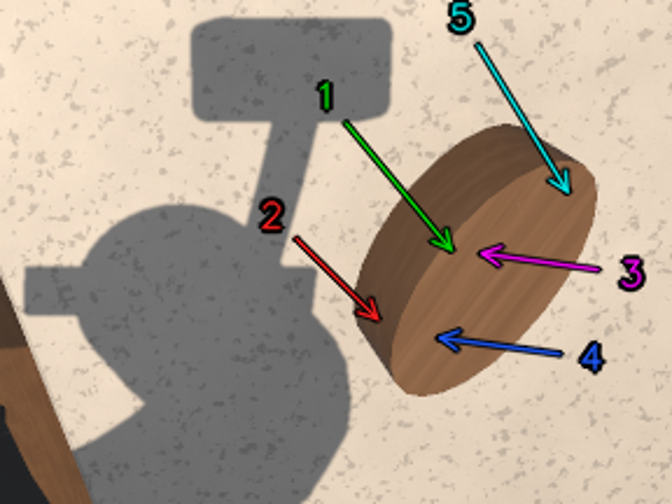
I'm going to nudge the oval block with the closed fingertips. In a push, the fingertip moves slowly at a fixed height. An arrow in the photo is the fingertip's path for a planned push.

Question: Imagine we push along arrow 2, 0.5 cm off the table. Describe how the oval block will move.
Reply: It slides, and turns counterclockwise by about 30° (seen from above).
